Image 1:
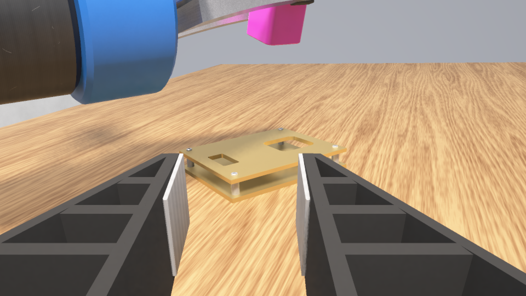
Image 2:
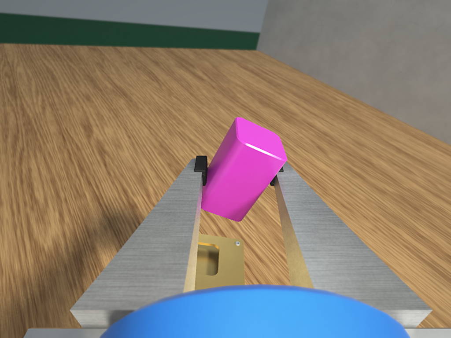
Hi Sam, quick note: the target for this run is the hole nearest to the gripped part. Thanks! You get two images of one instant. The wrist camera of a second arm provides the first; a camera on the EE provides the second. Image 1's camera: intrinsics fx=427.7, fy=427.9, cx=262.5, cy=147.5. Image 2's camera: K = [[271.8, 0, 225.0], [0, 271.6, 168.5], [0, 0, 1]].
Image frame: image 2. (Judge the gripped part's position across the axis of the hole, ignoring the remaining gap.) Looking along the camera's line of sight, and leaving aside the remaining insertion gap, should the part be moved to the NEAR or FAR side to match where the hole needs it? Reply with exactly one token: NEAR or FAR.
FAR
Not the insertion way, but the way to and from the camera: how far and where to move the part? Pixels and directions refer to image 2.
12 mm farther from the camera
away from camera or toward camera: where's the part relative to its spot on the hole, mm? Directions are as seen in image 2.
toward camera, 12 mm
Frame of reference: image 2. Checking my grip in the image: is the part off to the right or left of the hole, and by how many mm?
Right, 4 mm
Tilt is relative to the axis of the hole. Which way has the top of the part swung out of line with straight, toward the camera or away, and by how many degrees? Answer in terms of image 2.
Away from the camera, 3°
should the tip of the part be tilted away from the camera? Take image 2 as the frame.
yes
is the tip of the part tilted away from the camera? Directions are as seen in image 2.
no
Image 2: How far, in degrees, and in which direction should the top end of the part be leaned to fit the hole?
16° to the left
